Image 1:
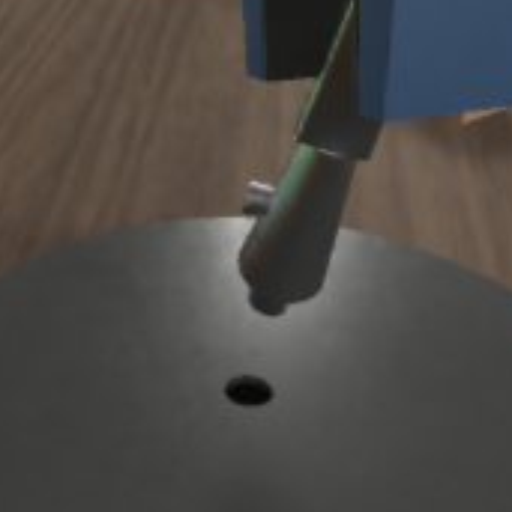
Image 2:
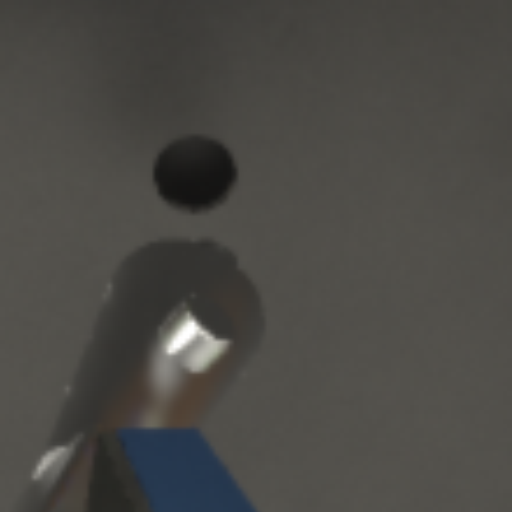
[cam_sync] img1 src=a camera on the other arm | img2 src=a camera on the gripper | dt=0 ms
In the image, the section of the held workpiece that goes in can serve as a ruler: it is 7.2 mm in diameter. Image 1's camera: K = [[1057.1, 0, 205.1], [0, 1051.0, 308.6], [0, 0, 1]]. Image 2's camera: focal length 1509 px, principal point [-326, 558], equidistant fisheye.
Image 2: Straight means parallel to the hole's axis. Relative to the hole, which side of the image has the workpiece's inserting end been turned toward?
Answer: Right
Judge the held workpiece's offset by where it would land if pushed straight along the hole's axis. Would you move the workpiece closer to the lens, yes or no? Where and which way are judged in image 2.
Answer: Yes
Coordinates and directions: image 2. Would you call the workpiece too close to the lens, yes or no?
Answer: No
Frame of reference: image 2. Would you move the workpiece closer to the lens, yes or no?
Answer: Yes
